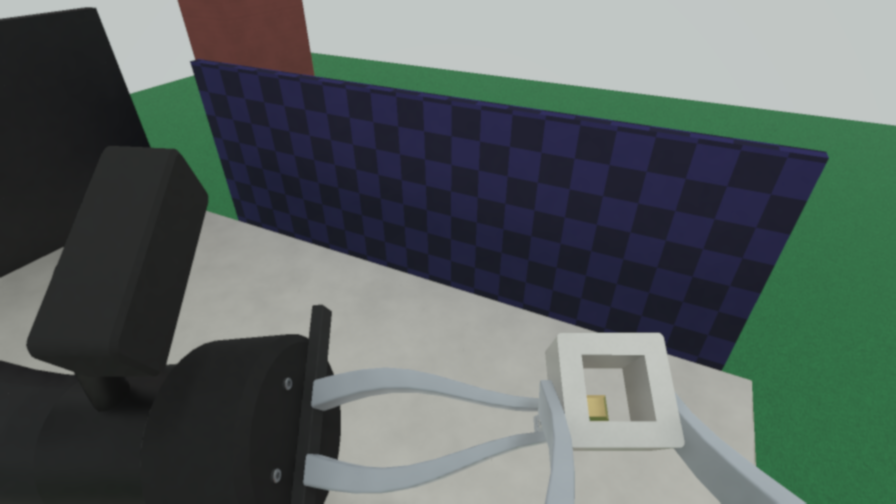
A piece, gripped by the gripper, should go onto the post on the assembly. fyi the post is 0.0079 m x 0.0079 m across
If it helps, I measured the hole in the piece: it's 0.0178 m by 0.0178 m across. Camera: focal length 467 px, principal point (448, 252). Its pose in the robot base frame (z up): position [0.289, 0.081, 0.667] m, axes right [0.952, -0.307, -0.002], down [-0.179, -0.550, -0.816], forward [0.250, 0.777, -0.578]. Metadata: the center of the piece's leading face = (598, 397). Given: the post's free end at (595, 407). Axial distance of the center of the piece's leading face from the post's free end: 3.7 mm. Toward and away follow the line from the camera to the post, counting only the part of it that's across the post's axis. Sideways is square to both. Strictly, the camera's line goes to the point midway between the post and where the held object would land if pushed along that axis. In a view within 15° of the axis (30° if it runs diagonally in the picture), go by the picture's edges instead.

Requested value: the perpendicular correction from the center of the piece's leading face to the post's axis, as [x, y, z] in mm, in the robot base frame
[-0.6, -2.0, -1.2]

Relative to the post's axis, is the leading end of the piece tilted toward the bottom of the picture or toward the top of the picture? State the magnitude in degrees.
0°

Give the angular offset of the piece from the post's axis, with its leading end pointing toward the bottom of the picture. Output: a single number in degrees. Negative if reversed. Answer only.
0

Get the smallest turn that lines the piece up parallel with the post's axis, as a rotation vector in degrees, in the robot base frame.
[0, 0, 0]

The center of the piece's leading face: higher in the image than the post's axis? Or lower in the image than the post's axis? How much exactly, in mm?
Higher, 2.2 mm

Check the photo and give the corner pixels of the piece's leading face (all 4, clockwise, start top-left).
(544, 348), (638, 348), (656, 450), (553, 450)

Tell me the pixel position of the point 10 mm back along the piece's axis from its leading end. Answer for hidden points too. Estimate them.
(608, 392)

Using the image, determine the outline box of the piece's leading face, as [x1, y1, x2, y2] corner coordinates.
[544, 348, 656, 450]

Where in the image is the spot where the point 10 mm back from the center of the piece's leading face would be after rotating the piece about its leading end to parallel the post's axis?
(607, 392)

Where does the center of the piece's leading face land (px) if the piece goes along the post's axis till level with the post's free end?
(594, 399)

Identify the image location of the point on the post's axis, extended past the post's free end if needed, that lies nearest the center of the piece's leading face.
(599, 405)
